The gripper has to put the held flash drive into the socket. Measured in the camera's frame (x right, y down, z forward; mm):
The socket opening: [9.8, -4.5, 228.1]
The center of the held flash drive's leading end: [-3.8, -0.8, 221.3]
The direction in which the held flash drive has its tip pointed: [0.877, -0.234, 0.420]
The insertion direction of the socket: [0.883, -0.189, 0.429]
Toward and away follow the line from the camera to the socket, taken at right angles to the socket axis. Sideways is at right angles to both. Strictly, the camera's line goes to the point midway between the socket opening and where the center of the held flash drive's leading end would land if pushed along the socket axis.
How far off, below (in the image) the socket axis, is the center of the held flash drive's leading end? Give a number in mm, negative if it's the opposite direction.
0.7
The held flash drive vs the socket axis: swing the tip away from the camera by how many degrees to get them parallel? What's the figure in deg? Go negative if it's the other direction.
1
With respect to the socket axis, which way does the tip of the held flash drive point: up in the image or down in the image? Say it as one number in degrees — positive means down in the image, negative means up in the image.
-3
